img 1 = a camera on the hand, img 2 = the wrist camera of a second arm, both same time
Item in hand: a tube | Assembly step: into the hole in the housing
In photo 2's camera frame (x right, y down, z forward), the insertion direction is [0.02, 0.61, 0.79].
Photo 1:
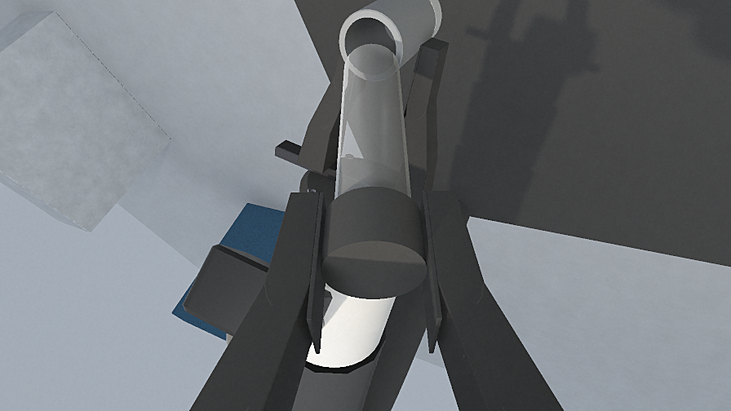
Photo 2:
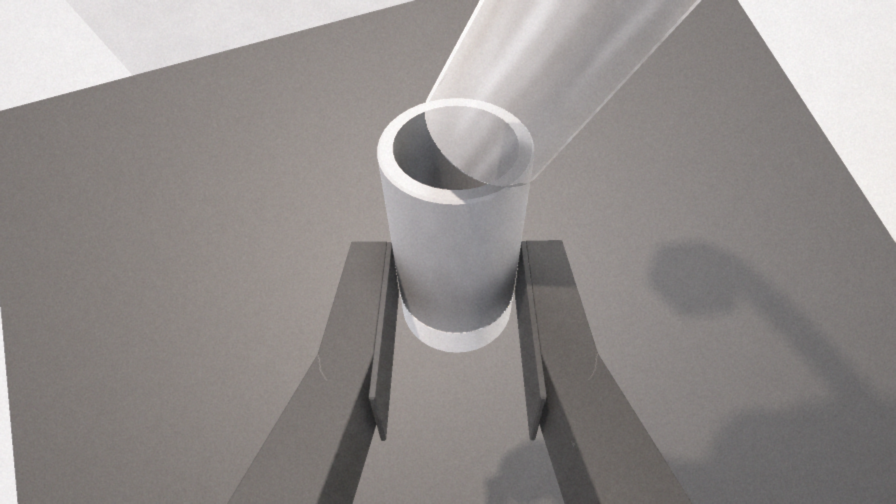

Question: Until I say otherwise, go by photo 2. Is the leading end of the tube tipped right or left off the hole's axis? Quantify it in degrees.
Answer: left, 25°
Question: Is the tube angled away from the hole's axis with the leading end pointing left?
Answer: yes
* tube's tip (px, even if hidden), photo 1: [371, 68]
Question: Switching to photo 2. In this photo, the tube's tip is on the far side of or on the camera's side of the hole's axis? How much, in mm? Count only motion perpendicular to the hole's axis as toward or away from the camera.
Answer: camera's side, 4.2 mm
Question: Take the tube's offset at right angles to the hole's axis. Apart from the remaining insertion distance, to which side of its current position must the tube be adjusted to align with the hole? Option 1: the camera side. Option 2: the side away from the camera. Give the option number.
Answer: 2
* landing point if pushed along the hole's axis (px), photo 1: [377, 63]
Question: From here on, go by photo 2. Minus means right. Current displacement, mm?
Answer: -4.0 mm
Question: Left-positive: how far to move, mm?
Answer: 4.0 mm
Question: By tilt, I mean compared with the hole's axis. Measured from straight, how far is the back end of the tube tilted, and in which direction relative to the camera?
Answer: 6°, toward the camera
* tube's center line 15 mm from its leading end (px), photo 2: [545, 50]
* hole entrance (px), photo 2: [455, 144]
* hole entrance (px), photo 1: [369, 47]
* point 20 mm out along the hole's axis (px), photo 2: [454, 13]
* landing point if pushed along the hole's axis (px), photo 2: [482, 164]
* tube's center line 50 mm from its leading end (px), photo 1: [372, 173]
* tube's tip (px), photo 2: [483, 136]
